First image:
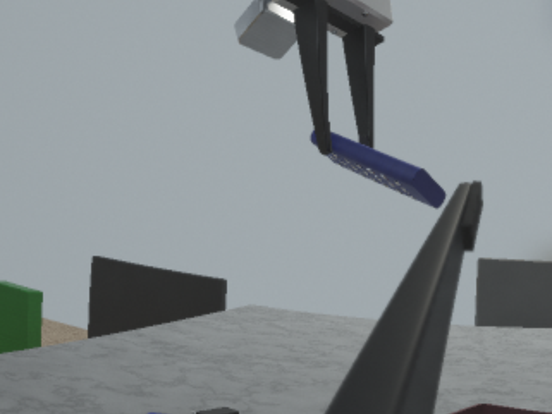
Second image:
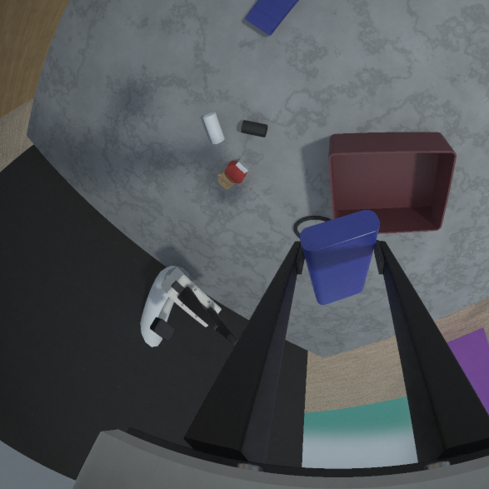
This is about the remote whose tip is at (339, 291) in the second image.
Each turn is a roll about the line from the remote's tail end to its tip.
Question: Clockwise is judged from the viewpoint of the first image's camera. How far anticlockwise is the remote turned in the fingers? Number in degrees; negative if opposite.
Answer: -19.6

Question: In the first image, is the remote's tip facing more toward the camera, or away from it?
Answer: toward

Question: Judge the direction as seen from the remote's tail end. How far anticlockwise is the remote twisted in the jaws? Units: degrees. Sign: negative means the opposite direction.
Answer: 19.6
